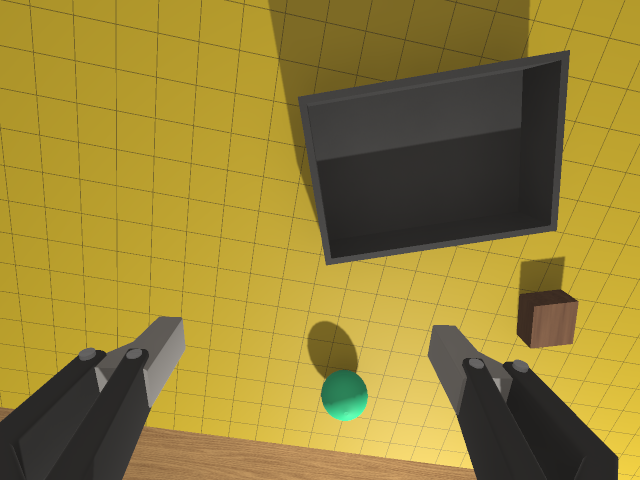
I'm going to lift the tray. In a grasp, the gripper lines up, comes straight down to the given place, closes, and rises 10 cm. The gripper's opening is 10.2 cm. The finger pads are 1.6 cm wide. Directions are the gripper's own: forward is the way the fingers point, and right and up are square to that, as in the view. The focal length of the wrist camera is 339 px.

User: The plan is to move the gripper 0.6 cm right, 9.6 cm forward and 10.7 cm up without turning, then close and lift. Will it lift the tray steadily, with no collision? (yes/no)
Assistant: no

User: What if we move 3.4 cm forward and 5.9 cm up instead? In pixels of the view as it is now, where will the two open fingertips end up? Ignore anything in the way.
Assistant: [200, 176] and [425, 185]

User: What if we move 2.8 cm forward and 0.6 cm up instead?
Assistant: [204, 288] and [413, 295]

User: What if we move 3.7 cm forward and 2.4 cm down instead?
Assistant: [213, 331] and [402, 337]

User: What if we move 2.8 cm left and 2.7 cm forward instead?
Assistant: [147, 299] and [356, 305]

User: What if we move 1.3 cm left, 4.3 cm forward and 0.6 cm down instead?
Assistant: [191, 295] and [380, 301]

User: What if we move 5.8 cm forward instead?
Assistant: [221, 273] and [398, 279]

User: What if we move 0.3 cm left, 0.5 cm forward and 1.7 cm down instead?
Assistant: [185, 358] and [414, 365]

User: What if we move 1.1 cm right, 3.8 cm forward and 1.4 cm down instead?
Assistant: [234, 315] and [424, 321]
